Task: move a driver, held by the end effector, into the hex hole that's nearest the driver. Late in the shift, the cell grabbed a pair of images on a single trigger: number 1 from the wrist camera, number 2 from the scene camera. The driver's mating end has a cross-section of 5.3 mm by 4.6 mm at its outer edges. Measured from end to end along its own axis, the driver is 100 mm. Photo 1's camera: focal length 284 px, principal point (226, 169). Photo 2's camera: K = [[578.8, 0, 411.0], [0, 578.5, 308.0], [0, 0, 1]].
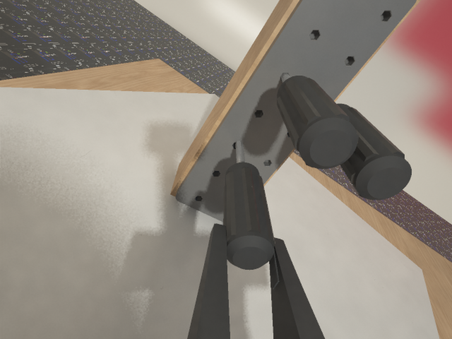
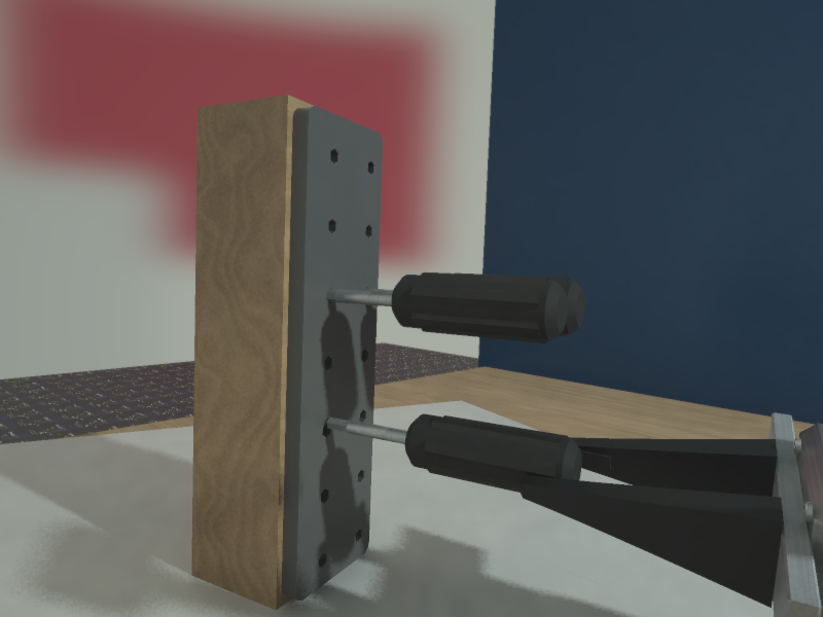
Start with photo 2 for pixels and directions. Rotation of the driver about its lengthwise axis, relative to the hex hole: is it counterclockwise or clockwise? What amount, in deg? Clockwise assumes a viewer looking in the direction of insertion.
Unclear from this view: somewhere between 8 degrees counterclockwise and 40 degrees counterclockwise. A closer look or another angle would help.
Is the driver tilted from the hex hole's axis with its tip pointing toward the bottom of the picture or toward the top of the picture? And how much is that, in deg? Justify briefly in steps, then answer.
Tip at (329, 422)
50 mm back along its center line: (440, 444)
If it were straight, that would be at (438, 444)
The difference has a component of 0.8 px toward the top of the picture
At about 2.76 px/mm, that's 0.8 / 2.76 = 0.3 mm
Its rear end leans asin(0.3 / 50) = 0° that way
=> 0 degrees
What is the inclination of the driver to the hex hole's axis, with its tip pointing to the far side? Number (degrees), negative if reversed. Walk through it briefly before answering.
If it were straight, the driver would be seen about 55° from end-on
It's seen about 56° from end-on
Its rear end leans 56 - 55 = 1° to the far side, so its tip points to the near side
=> -1
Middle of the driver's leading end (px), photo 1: (239, 143)
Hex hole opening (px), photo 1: (236, 145)
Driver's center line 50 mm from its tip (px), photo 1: (243, 185)
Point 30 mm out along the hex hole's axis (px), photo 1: (237, 168)
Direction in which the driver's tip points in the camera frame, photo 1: [0.00, -0.54, 0.84]
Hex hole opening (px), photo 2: (327, 430)
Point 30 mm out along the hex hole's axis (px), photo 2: (389, 443)
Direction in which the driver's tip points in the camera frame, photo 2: [-0.89, -0.07, 0.46]
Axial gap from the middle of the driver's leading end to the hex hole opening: 1.1 mm
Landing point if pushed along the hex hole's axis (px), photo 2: (327, 422)
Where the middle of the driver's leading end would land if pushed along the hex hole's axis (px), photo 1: (239, 142)
